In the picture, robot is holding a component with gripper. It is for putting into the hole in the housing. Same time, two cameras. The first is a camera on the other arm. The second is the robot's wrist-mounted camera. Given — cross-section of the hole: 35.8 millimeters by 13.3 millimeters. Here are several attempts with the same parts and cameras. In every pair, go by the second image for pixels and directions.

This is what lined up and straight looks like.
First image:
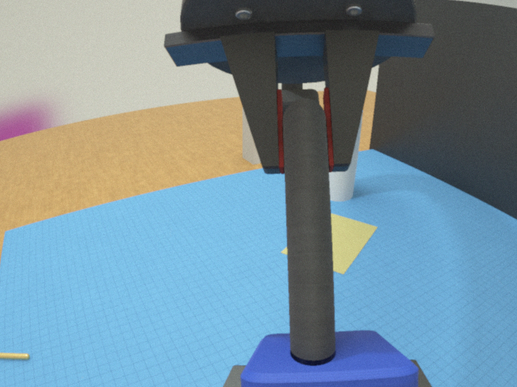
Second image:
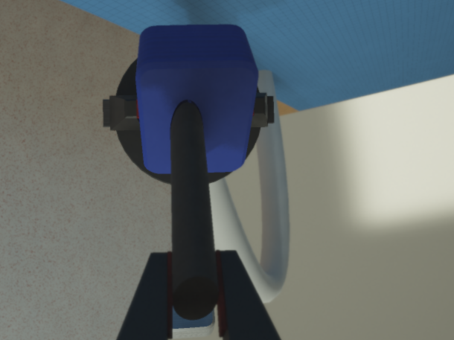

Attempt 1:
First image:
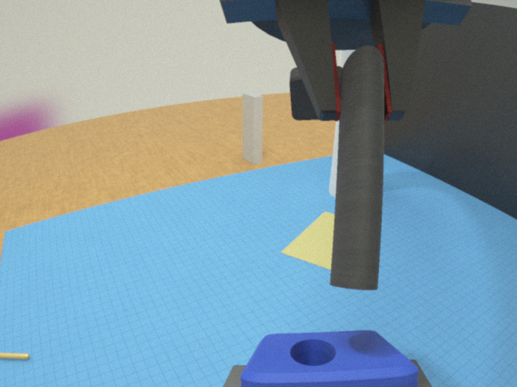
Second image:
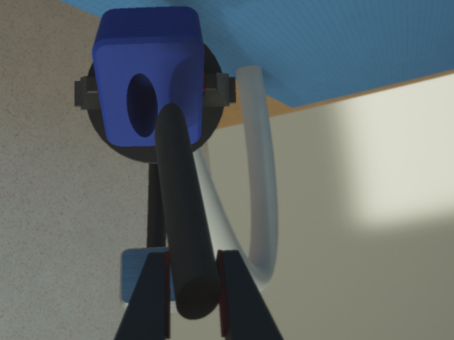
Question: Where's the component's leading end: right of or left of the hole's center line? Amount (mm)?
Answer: right, 12.0 mm
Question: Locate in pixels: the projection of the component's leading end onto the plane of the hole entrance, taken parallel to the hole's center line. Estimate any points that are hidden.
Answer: (170, 107)

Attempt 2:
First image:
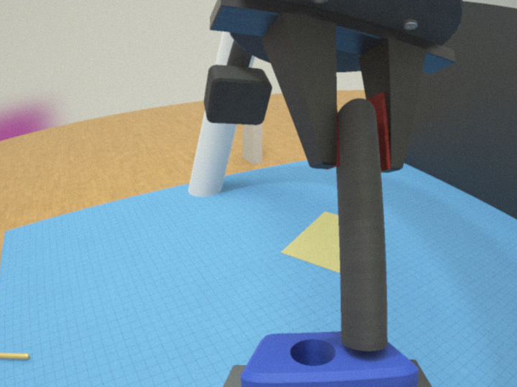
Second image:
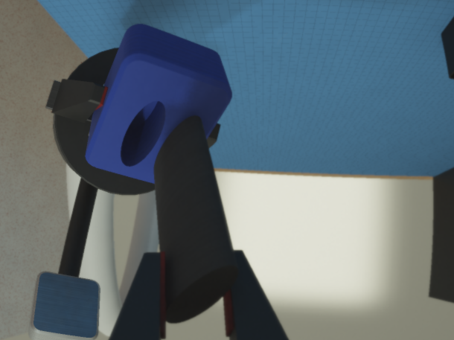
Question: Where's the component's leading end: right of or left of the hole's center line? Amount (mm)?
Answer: right, 13.7 mm
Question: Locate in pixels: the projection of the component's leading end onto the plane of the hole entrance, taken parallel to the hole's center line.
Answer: (176, 146)

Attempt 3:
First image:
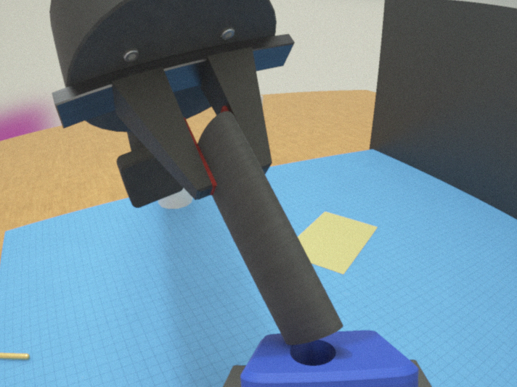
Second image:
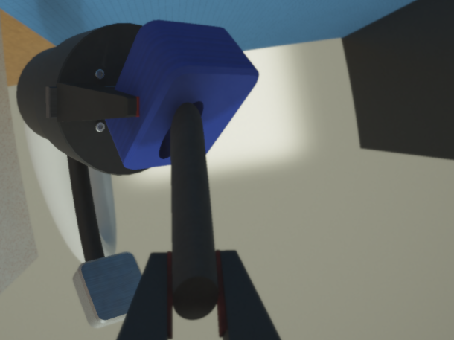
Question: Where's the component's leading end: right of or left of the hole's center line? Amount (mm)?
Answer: right, 1.4 mm
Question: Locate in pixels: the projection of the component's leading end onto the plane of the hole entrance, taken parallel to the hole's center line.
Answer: (182, 128)

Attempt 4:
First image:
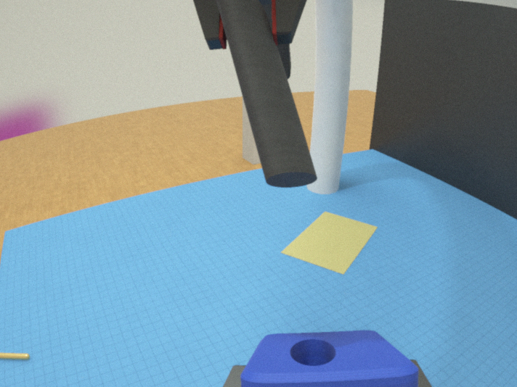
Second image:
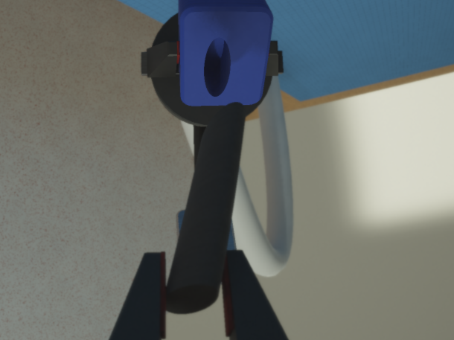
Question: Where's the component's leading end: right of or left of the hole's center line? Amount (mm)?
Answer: left, 2.8 mm
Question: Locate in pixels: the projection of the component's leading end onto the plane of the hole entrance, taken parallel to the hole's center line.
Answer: (209, 59)
